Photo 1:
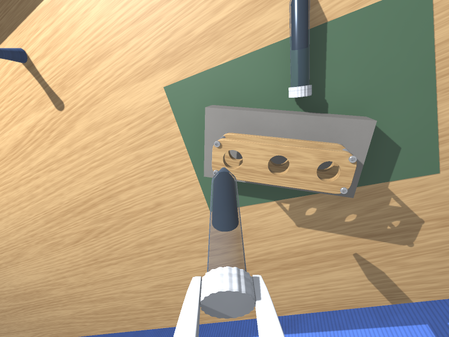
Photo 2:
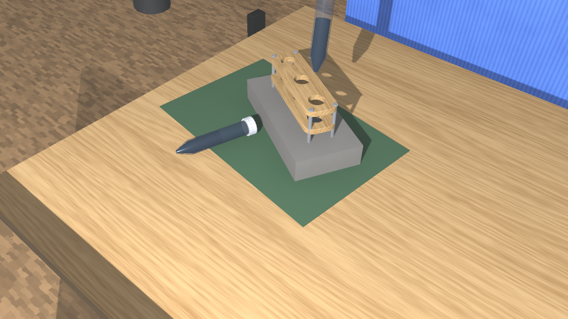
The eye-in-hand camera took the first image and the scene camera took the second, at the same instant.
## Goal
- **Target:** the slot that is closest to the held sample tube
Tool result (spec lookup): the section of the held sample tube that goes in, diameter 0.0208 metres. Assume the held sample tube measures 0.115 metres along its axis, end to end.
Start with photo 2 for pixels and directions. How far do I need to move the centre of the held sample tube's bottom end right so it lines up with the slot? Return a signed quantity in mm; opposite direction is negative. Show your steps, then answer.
Tip at (315, 72), slot at (316, 99)
Gap along the axis ≈ 42.6 mm
Pushed straight in, it lands at (313, 100)
Its miss has a component of 3.2 px left
Scale that way ≈ 0.79 px/mm
Offset = 3.2 / 0.79 = 4.1 mm
Final answer: 4.1
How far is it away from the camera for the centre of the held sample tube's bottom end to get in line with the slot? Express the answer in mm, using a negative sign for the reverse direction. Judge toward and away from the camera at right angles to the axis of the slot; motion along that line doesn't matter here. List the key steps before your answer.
Photo 2: tip at (315, 72), slot at (316, 99)
Photo 1: tip at (223, 169), slot at (232, 159)
Let g be the gap along the axis, d the offset away from photo 2's camera, and s the offset to the right in photo 2
s ≈ -4.1 mm
In photo 2 it looks 33.1 mm out along the axis: 0.81 g + 0.59 d = 33.1
In photo 1 it looks -2.2 mm across the axis (right is positive): 1.0 d - 0.01 s = -2.2
Solving: g = 42.5 mm, d = -2.2 mm
Final answer: 2.2
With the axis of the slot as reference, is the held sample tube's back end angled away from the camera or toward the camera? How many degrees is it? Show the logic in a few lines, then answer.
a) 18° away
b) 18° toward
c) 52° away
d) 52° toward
If it were straight, the held sample tube would be seen about 57° from end-on
It's seen about 75° from end-on
Its back end leans 75 - 57 = 18° away from the camera, so its tip points toward the camera
Final answer: a
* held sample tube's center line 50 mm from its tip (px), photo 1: (224, 208)
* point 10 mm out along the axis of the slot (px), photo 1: (230, 162)
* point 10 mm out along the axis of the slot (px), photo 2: (317, 93)
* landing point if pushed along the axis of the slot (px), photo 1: (232, 155)
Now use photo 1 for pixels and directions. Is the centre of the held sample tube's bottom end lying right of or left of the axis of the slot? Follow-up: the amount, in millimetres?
right, 0.1 mm
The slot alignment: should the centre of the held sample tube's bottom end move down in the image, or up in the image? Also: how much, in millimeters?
down, 4.6 mm
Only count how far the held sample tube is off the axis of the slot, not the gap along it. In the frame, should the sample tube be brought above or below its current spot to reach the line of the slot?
Below
